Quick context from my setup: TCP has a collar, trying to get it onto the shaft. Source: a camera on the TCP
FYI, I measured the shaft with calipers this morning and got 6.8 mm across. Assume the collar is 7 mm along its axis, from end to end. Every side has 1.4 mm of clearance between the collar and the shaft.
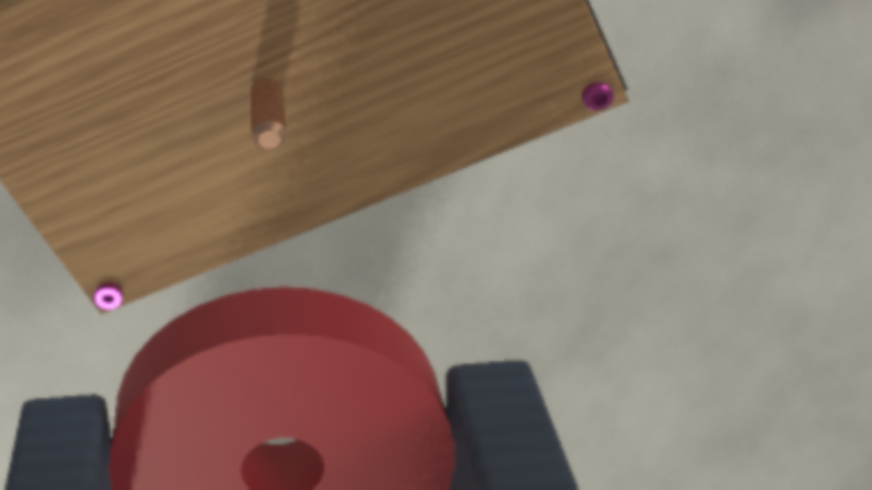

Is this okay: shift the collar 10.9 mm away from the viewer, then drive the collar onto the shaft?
No. Swing the collar's back end 2° away from the viewer, pivoting on its leading end. Then make that move, and guide it straight on.
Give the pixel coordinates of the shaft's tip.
[269, 140]
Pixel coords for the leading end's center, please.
[278, 414]
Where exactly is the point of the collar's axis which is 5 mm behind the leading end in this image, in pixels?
[281, 452]
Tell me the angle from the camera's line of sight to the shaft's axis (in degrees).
38°
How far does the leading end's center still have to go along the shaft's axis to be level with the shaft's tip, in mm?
66.0 mm
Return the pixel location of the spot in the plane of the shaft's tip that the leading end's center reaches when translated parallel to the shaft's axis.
[263, 91]
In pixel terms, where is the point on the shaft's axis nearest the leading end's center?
[287, 477]
